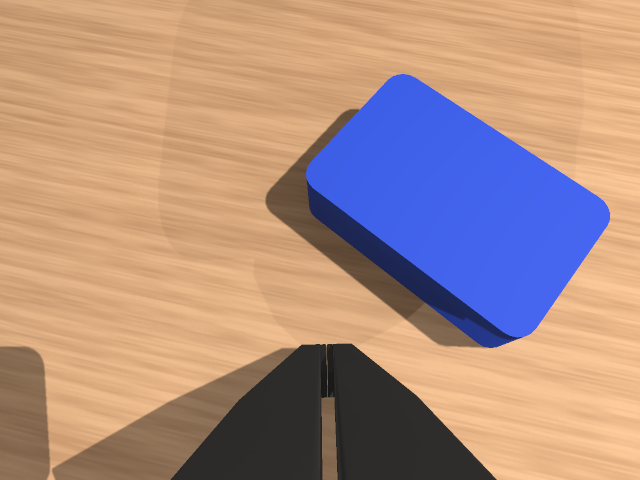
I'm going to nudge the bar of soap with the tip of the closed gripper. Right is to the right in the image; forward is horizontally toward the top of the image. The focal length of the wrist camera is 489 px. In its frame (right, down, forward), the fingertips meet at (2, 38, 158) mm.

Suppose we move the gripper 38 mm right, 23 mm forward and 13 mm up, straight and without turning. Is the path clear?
No.

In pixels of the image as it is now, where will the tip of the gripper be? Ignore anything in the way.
(448, 275)

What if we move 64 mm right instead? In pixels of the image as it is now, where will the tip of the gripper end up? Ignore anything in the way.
(527, 356)

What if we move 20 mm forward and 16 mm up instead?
(326, 284)

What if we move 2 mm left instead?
(321, 356)
